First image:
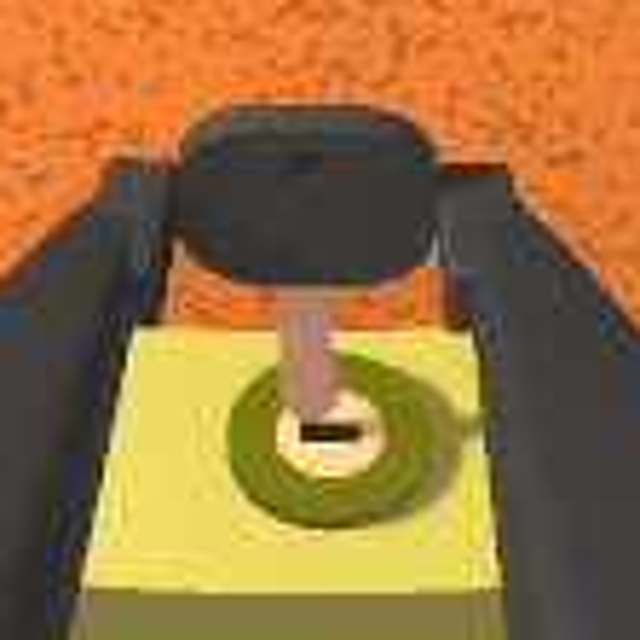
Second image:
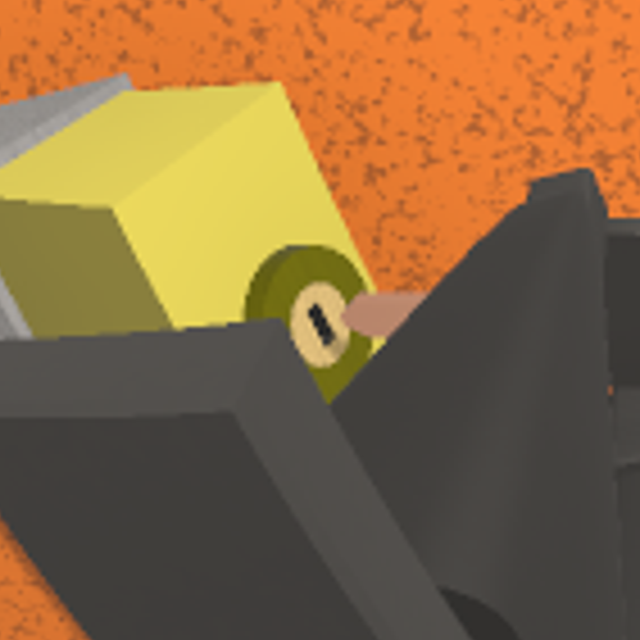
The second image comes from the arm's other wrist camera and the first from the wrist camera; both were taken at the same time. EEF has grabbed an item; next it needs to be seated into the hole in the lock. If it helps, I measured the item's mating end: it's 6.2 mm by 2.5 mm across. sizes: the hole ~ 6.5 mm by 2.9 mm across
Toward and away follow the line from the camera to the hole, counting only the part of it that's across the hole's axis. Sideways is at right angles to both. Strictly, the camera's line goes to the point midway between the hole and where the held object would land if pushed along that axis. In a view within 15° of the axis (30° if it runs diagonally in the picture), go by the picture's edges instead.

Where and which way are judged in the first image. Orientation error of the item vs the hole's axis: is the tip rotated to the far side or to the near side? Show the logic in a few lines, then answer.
Tip at (310, 412)
50 mm back along its center line: (305, 128)
If it were straight, that would be at (302, 152)
The difference has a component of 24.6 px to the far side
At about 8.43 px/mm, that's 24.6 / 8.43 = 2.9 mm
Its back end leans asin(2.9 / 50) = 3° that way, so its tip points to the near side
So: near side

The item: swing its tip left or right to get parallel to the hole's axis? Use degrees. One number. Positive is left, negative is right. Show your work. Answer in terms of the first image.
Tip at (310, 412)
50 mm back along its center line: (305, 128)
If it were straight, that would be at (302, 152)
The difference has a component of 4.0 px right
At about 11.44 px/mm, that's 4.0 / 11.44 = 0.3 mm
Its back end leans asin(0.3 / 50) = 0° that way
So: 0

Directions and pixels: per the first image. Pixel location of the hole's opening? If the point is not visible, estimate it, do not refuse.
(330, 433)

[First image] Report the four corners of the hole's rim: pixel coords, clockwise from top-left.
(301, 422), (359, 422), (359, 442), (300, 443)

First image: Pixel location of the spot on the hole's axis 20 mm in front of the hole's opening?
(329, 350)

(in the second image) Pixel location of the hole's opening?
(321, 325)

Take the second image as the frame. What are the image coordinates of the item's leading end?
(346, 315)

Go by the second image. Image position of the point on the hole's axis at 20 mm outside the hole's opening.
(441, 330)

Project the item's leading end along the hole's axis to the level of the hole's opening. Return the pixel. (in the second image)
(314, 313)

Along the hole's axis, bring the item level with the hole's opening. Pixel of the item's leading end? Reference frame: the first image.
(311, 433)

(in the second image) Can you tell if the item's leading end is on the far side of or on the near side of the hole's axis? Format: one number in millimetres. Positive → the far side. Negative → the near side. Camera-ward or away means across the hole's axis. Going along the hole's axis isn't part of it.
-1.4

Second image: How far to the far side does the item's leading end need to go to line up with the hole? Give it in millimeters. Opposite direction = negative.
1.4

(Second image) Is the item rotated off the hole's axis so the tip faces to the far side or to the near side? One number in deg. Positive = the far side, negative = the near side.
-3

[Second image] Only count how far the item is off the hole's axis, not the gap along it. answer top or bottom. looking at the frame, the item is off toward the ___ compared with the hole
top
